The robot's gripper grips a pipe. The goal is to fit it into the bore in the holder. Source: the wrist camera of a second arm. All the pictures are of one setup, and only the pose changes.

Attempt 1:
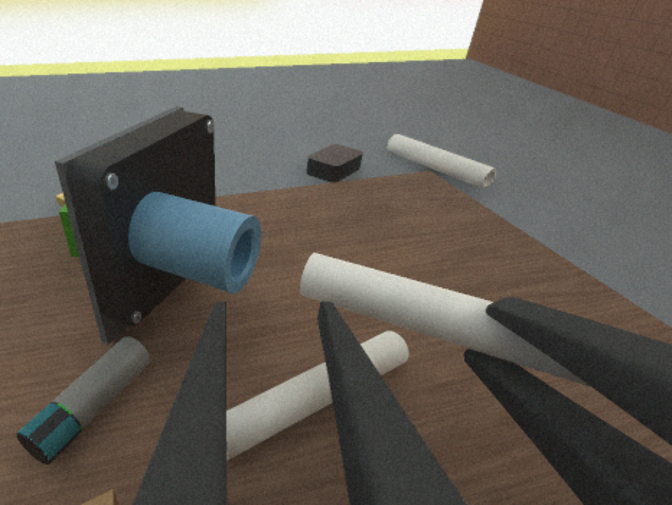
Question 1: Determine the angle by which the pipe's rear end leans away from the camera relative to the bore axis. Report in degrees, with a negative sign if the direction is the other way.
0.0

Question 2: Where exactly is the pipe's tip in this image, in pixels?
x=308, y=274

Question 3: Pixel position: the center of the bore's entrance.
x=244, y=255

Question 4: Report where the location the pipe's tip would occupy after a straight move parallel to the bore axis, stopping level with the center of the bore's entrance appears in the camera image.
x=244, y=255

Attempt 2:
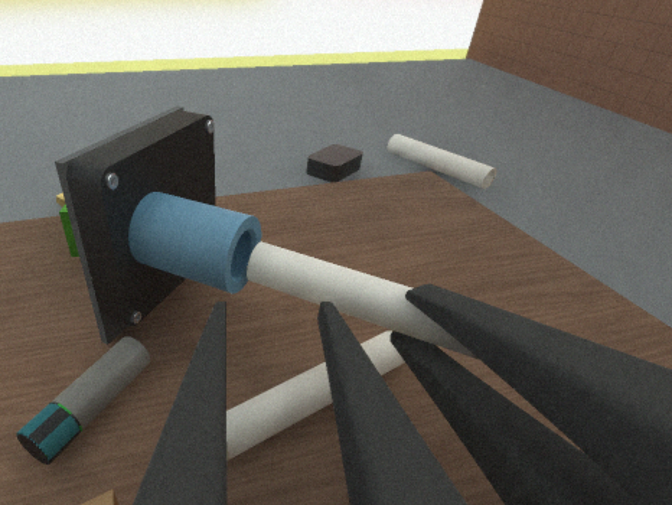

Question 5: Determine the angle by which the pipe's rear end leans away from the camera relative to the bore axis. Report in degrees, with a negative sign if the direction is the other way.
1.1

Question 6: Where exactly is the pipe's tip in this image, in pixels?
x=256, y=261

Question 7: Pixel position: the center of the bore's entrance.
x=244, y=255

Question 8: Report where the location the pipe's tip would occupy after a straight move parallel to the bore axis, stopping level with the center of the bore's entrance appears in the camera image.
x=249, y=259

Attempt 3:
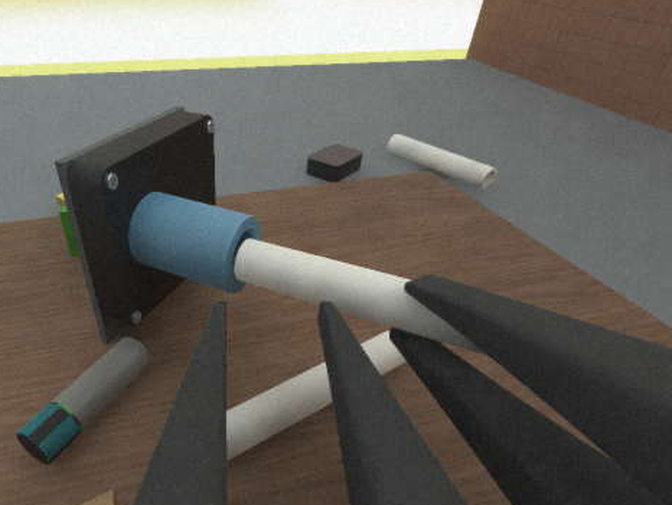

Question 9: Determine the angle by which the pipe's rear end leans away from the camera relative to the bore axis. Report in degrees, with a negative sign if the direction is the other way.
-1.9

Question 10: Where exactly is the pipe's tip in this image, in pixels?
x=245, y=259

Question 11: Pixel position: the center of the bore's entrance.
x=244, y=255

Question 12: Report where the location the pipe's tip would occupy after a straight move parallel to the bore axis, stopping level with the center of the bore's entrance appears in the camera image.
x=238, y=257

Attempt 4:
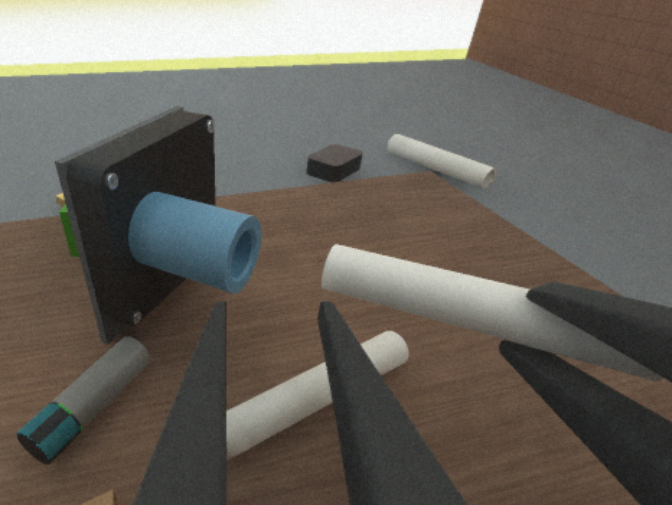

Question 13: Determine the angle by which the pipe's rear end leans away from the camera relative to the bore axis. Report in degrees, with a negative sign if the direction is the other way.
-2.0

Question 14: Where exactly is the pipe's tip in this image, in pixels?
x=330, y=266

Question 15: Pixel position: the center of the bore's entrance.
x=244, y=255

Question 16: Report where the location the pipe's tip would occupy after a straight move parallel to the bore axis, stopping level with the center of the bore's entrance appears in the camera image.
x=244, y=242
